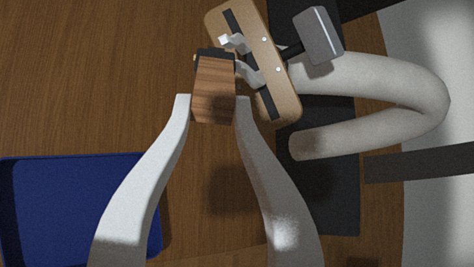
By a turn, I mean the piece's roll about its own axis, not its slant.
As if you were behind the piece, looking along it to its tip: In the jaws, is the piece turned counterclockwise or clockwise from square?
Clockwise
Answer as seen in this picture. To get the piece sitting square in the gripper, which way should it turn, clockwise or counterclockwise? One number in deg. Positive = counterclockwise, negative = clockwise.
6
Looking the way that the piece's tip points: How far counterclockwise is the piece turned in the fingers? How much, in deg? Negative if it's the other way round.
-6
